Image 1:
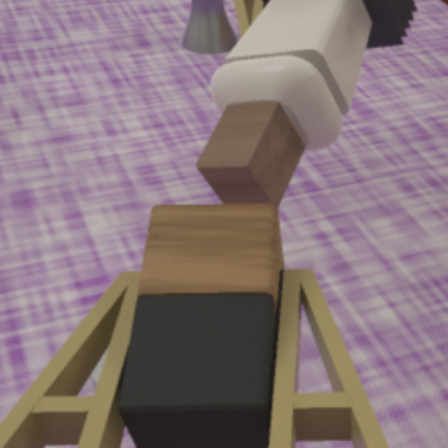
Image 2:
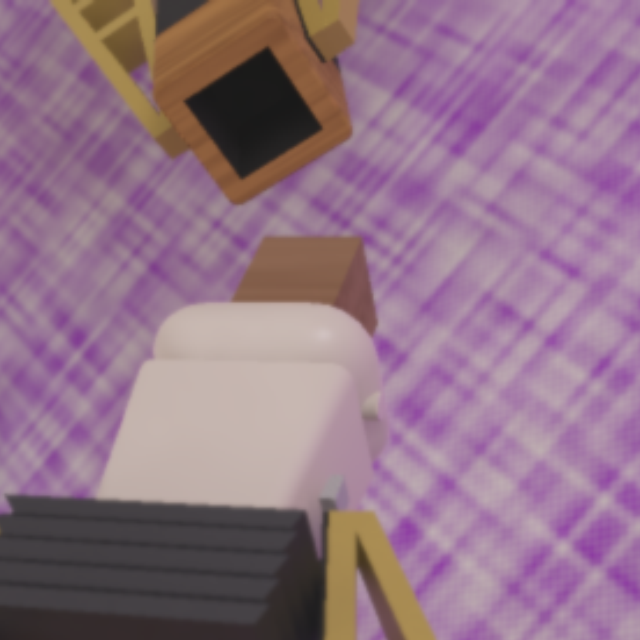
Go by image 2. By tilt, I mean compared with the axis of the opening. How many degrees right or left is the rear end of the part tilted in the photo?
19° left.
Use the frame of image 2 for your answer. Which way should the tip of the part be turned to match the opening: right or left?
Left
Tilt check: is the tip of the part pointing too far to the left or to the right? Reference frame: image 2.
right
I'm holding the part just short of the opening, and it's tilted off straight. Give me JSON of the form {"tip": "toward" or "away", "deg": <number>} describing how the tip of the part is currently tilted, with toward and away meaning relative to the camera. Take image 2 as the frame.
{"tip": "toward", "deg": 4}
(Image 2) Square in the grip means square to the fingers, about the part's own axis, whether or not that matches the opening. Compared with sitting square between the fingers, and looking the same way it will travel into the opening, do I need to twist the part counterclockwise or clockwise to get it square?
clockwise
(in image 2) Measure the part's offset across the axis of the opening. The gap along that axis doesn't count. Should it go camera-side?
Yes.
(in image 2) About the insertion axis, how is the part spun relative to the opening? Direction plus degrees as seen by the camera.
CW 22°
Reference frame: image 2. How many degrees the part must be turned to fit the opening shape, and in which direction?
22° counterclockwise
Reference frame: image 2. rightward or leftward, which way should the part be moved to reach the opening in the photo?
leftward
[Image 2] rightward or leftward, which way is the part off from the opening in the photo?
rightward
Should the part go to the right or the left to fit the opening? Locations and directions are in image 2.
It should go to the left.
